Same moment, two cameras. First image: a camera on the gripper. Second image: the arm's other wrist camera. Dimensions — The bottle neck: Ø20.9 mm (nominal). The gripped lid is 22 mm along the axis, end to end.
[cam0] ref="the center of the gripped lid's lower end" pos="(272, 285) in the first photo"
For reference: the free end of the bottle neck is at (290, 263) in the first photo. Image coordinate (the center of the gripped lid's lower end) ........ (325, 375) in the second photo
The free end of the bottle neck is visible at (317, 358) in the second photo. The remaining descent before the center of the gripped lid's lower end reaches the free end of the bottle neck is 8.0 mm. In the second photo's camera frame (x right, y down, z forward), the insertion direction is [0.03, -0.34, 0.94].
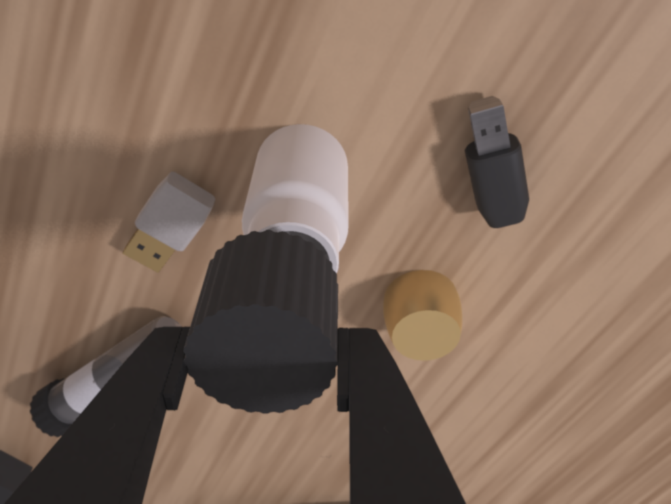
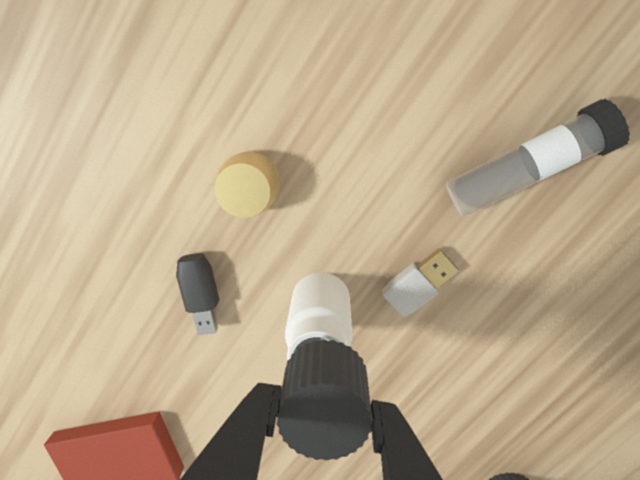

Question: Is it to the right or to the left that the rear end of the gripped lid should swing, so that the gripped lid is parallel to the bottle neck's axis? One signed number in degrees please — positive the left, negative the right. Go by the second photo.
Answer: 0.0
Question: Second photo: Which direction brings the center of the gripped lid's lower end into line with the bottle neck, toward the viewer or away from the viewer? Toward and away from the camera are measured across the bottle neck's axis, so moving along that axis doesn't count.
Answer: Toward
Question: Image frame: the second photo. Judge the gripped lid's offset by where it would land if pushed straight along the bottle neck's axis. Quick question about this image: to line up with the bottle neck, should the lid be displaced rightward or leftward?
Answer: It should be displaced leftward.
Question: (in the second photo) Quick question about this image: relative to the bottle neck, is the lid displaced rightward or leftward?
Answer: It's displaced rightward.
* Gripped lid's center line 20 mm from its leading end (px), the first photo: (261, 354)
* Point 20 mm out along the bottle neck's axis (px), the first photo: (283, 325)
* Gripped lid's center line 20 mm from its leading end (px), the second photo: (324, 417)
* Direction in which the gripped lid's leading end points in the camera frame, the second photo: [0.03, -0.34, 0.94]
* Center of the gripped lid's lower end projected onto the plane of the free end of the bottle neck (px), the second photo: (326, 360)
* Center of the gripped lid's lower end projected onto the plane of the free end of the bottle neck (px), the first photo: (275, 261)
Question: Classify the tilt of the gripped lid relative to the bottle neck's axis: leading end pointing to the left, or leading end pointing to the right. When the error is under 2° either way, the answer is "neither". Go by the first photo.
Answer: neither
